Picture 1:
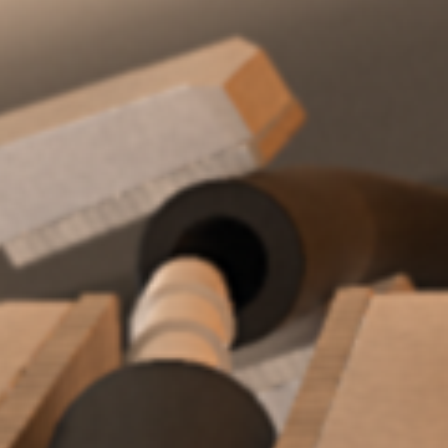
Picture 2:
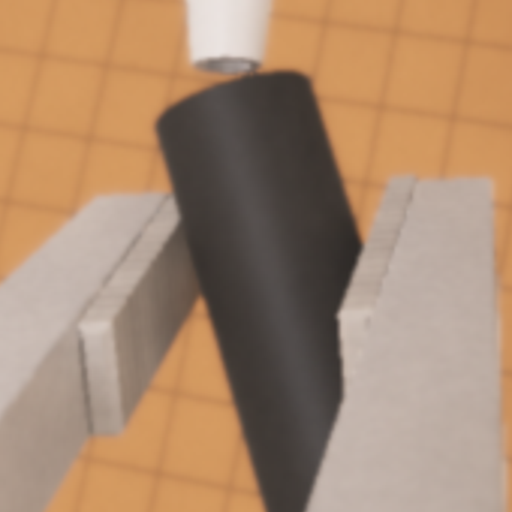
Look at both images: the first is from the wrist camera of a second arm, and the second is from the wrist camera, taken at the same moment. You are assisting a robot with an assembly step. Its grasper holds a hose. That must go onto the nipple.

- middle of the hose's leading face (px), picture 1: (219, 265)
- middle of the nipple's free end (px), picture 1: (187, 294)
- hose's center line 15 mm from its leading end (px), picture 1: (267, 248)
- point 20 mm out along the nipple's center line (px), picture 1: (198, 205)
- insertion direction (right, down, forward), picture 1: [0.17, 0.16, -0.97]
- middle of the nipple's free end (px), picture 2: (227, 65)
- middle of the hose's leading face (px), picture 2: (232, 99)
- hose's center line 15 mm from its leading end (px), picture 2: (294, 306)
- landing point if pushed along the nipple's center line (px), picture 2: (233, 74)
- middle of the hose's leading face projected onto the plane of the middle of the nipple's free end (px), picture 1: (218, 273)
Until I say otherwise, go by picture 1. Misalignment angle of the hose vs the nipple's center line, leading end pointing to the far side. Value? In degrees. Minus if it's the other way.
-13
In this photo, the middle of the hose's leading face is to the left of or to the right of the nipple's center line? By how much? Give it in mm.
right, 2 mm
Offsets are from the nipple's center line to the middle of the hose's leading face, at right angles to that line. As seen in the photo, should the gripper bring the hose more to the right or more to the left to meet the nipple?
It should bring it more to the left.
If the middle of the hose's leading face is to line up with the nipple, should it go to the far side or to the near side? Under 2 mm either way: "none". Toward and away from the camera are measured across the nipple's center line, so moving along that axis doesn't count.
none
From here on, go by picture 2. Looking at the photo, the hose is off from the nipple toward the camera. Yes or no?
No
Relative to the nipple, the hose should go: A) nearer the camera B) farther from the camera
A
